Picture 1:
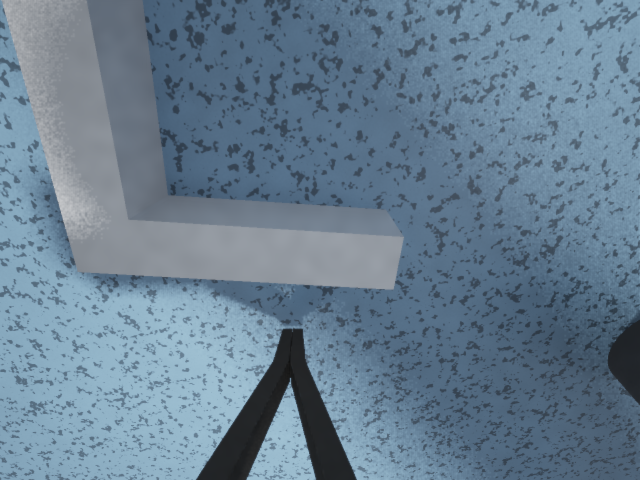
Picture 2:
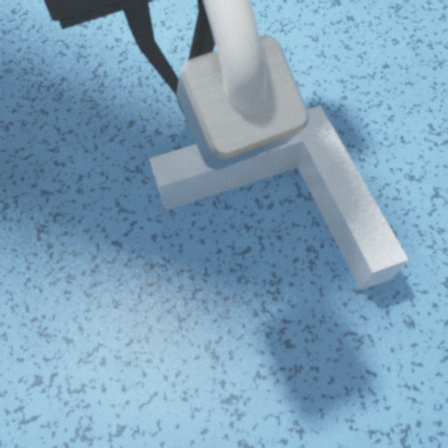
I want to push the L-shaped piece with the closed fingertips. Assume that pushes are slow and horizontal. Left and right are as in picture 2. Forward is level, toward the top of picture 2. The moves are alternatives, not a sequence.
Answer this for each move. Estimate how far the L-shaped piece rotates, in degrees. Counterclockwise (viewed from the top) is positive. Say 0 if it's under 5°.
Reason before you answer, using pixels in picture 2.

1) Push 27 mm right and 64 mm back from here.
Center of mass: (287, 180)
Path: (188, 109) to (230, 193)
Looking along the push, its line passes 35 mm right of the center of mass.
Pushing on the right turns it counterclockwise.
Answer: 20

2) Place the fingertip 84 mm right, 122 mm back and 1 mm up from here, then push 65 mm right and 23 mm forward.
Center of mass: (287, 180)
Path: (333, 282) to (444, 242)
Looking along the push, its line passes 69 mm right of the center of mass.
Pushing on the right turns it counterclockwise.
Answer: 30

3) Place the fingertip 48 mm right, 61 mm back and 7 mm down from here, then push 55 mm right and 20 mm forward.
Center of mass: (287, 180)
Path: (264, 194) to (350, 166)
The line of the push goes through the center of mass.
That leaves almost no lever to turn it.
Answer: 0
